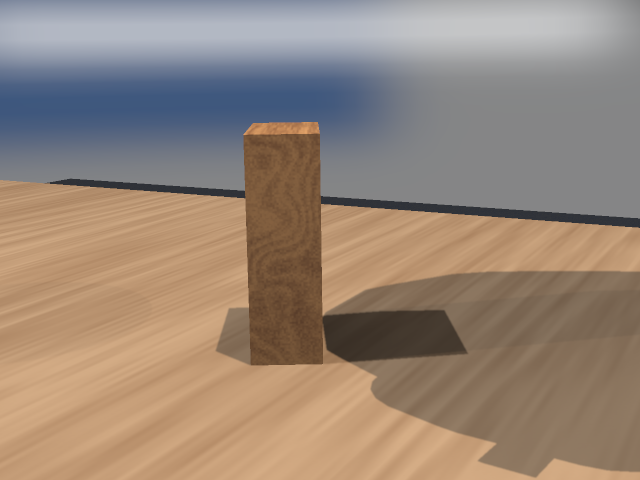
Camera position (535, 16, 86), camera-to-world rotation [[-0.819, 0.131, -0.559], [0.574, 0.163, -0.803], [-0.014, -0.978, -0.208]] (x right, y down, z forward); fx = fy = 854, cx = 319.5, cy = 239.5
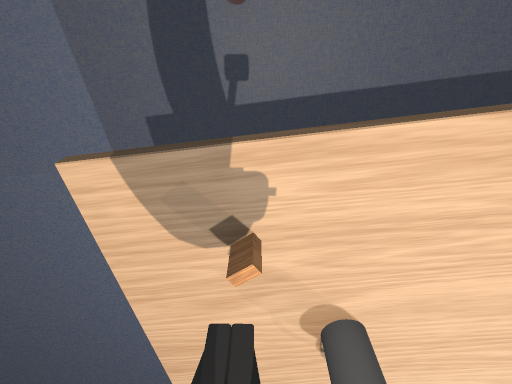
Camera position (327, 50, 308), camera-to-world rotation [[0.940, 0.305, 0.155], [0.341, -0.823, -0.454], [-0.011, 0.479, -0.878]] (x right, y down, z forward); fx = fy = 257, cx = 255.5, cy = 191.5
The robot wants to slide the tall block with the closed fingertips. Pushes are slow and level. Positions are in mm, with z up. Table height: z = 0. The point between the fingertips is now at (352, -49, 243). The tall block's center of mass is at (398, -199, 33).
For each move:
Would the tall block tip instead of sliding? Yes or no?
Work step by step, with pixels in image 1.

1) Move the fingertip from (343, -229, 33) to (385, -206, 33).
Center of mass: (286, 237)
Path: (365, 204) to (308, 228)
The push is 33 mm up, and the edge of the base is 24 mm past the center of mass.
Tipping takes table friction over about 0.7, and most tables have less.
Answer: No
